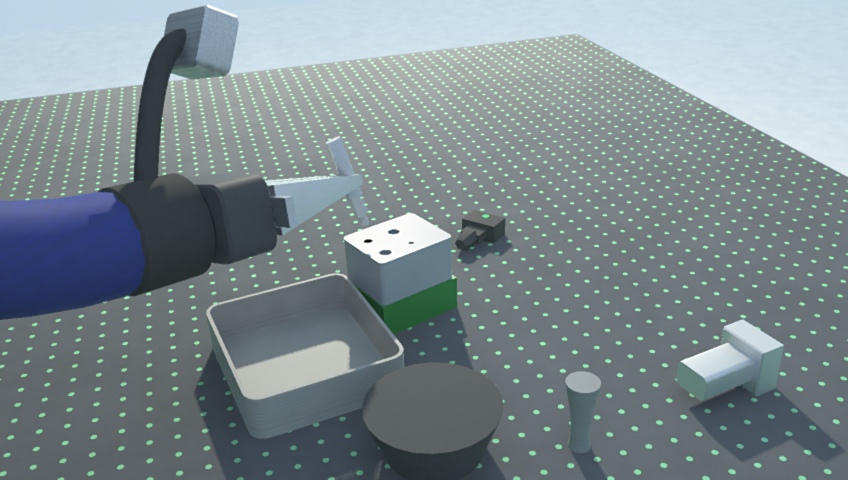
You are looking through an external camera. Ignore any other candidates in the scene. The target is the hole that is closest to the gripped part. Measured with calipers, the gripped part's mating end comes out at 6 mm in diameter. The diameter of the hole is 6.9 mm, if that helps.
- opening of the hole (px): [368, 241]
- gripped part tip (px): [365, 224]
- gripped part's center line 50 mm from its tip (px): [342, 164]
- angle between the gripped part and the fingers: 74.6°
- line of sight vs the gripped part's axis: 69.4°
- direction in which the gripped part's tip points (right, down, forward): [0.31, 0.87, 0.39]
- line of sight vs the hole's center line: 62.2°
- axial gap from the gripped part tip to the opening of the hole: 13.5 mm
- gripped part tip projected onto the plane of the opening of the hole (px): [366, 240]
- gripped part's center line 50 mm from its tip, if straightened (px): [360, 162]
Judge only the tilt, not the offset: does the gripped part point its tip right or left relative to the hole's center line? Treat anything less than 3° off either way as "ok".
right
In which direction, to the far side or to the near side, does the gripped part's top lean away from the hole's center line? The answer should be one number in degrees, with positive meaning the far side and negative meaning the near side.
5.2
